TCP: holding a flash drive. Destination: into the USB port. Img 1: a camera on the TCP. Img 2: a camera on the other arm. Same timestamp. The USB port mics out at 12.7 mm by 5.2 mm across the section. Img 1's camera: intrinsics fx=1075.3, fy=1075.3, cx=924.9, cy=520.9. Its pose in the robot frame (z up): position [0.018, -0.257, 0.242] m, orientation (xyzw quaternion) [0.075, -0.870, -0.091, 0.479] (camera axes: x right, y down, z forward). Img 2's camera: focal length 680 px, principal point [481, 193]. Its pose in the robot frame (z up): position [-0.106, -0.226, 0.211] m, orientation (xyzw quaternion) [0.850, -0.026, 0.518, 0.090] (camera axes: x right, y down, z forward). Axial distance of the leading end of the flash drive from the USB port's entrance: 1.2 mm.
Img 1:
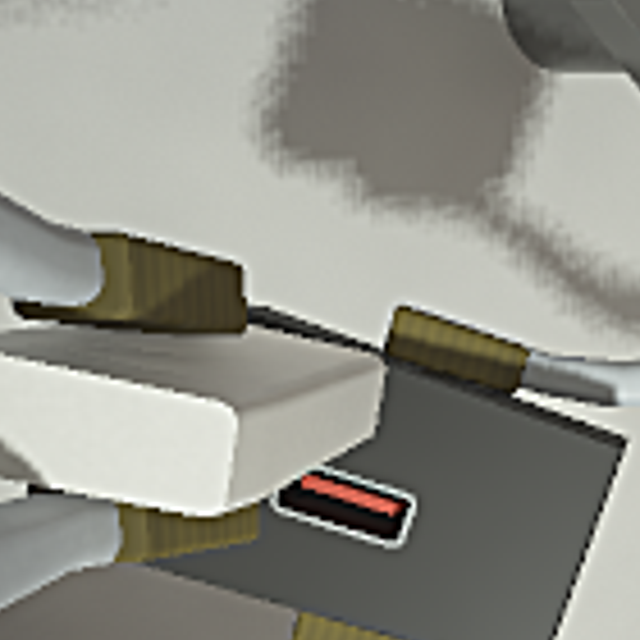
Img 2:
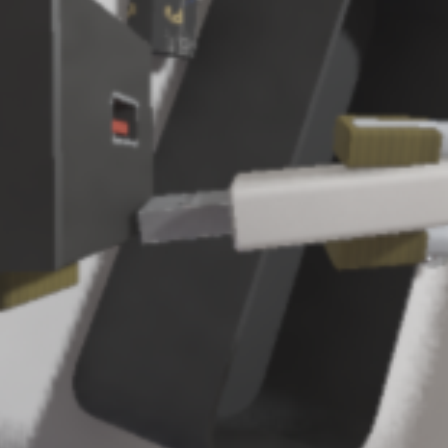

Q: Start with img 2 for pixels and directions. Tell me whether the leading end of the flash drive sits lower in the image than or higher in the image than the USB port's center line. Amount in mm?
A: 14 mm lower
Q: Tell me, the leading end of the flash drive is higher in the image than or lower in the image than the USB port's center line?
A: lower
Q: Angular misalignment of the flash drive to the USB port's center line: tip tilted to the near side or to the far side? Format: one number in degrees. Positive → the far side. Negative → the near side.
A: 0.0
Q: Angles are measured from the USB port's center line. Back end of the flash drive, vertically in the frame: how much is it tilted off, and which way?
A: 6.0°, up
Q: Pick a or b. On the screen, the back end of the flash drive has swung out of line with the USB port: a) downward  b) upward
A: b
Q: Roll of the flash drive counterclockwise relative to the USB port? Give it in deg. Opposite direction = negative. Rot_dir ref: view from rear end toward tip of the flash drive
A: 7.5
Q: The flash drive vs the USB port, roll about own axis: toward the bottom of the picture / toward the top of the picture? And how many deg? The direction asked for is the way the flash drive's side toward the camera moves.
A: 7.5° down
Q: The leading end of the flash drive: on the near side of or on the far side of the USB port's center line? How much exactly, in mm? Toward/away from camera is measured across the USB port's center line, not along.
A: 7 mm to the far side
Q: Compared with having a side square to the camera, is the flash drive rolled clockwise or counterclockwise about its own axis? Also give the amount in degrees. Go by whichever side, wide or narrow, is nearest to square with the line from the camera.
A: 10.2° counterclockwise
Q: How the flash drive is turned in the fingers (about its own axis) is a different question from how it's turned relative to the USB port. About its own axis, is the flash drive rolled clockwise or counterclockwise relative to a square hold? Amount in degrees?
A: 13.8° clockwise
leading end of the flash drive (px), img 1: [318, 363]
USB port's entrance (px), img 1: [344, 503]
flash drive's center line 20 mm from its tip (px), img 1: [245, 385]
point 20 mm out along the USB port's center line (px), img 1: [286, 530]
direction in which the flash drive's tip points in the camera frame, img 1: [-0.21, -0.24, 0.95]
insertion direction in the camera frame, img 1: [-0.25, -0.14, 0.96]
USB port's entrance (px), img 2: [125, 120]
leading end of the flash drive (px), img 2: [147, 219]
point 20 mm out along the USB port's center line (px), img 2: [283, 124]
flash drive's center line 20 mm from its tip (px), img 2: [291, 204]
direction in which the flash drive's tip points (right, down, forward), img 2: [-0.96, 0.10, -0.26]
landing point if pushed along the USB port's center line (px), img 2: [137, 219]
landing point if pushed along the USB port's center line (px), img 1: [322, 363]
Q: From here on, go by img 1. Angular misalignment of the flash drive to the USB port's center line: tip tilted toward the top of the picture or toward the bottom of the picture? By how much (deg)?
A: 5.5° up
